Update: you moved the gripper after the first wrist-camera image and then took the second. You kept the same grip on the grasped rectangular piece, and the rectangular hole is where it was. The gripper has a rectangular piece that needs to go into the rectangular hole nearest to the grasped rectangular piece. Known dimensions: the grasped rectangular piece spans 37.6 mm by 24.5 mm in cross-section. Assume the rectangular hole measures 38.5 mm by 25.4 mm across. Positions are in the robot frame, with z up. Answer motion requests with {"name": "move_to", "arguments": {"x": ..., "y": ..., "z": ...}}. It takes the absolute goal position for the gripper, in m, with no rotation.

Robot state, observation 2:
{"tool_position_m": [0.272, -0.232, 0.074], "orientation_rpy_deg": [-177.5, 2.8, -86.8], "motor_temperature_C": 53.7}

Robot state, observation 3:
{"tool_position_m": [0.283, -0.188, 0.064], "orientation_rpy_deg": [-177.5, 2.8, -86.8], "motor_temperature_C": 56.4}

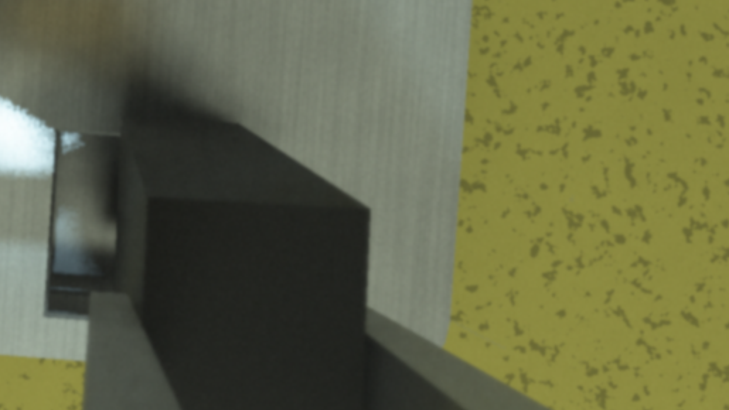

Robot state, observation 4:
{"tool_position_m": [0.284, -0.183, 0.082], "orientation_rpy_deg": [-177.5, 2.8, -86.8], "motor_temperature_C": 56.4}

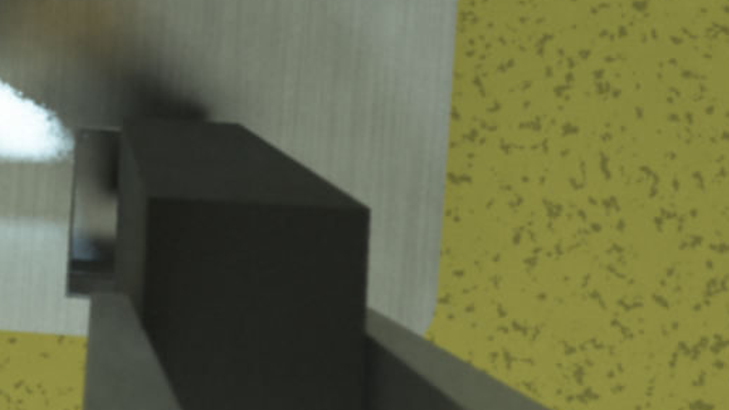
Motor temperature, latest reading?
56.4 C

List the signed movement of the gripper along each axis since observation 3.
[0.001, 0.005, 0.018]

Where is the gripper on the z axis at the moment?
0.082 m
